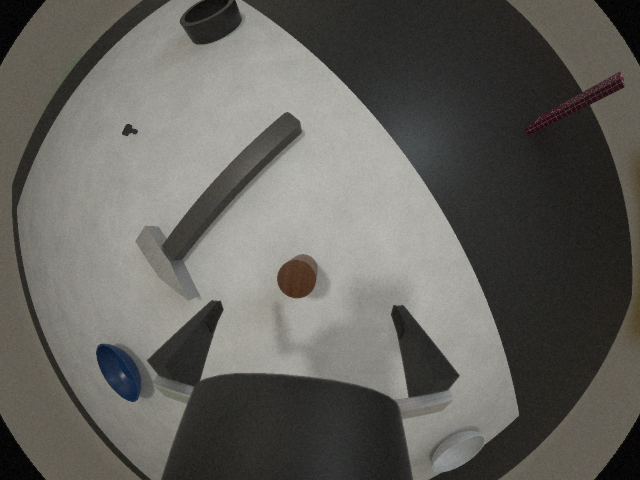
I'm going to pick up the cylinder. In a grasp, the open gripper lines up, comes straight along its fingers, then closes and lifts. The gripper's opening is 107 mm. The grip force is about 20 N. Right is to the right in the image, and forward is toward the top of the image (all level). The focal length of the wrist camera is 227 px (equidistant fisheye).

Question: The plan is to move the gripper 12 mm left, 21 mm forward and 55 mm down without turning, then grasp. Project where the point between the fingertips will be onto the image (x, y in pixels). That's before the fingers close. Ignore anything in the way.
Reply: [295, 264]

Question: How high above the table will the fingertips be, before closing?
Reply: 47 mm

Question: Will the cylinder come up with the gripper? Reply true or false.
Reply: true

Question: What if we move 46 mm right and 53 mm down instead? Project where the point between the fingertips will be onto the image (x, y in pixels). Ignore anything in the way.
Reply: [365, 290]

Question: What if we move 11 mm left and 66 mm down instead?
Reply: [298, 287]
